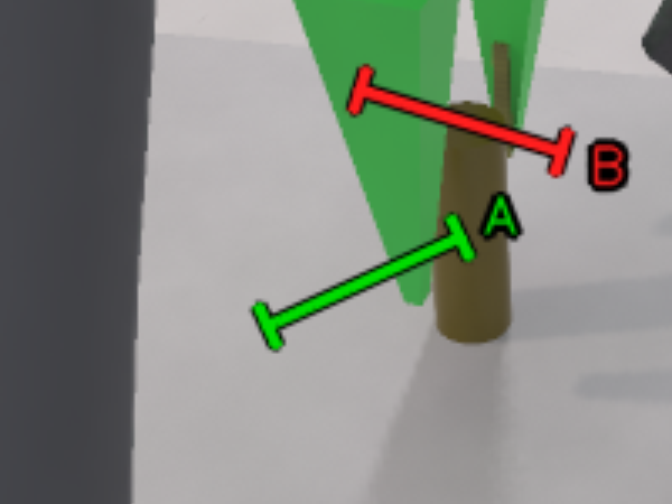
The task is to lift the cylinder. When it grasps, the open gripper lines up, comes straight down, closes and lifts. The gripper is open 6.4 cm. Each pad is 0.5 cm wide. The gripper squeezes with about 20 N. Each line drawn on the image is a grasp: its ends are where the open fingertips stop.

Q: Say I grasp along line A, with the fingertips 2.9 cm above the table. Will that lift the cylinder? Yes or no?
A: No
